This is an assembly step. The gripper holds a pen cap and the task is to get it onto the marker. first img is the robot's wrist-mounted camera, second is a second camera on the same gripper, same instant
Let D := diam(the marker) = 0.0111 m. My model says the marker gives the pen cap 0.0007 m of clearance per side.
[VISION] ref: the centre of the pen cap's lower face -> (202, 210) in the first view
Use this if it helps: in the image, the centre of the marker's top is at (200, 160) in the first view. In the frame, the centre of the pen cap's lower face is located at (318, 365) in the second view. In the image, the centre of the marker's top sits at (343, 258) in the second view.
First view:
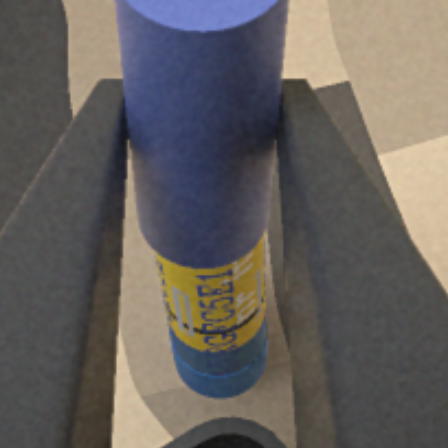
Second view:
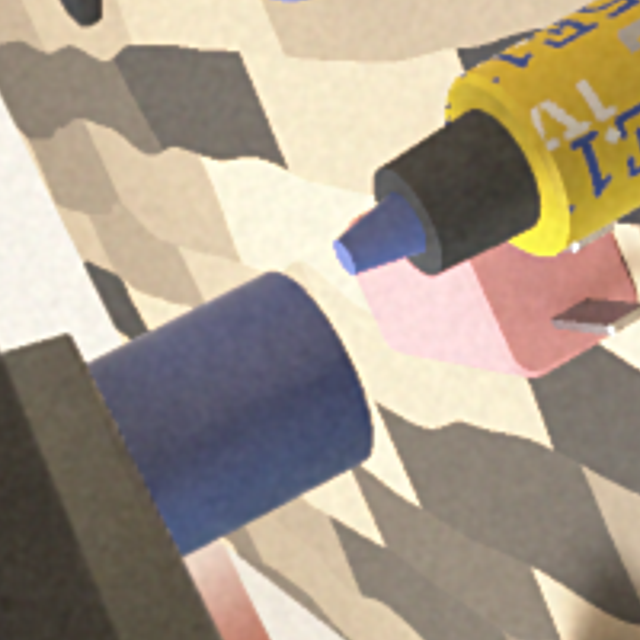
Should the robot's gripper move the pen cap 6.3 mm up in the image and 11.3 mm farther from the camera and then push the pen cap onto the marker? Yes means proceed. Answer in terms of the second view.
No. Tilt the pen cap's tail end 2° down in the image, pivoting on its leading end. Then make that move, and guide it straight on.
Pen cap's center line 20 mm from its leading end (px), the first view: (202, 119)
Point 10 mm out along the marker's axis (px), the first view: (196, 119)
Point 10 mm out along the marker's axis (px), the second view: (238, 317)
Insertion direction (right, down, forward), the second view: [0.86, -0.49, 0.10]
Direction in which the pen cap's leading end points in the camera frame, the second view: [0.88, -0.46, 0.13]
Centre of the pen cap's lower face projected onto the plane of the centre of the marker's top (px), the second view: (425, 304)
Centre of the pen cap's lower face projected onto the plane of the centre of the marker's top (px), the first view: (206, 246)
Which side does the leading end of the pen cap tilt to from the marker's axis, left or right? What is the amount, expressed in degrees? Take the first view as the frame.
3° left
